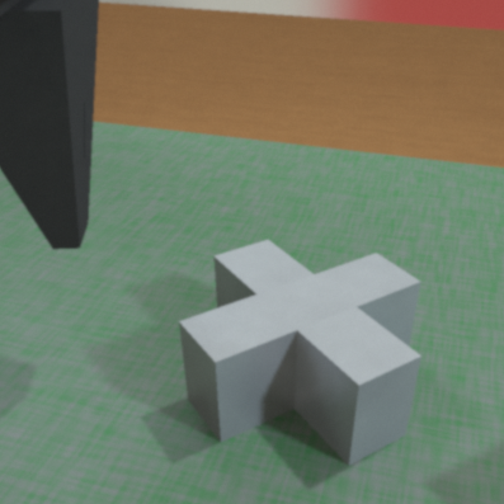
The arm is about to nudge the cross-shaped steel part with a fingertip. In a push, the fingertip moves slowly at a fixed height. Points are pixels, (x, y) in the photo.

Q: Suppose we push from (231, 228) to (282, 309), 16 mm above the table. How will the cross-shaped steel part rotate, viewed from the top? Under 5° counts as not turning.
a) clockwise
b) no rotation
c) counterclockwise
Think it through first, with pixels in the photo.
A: In the photo, it goes mostly down.
The center of mass is at (304, 340).
The push's line passes through the center of mass.
Pushing down, through the center of mass, slides it with almost no turn.
Answer: b
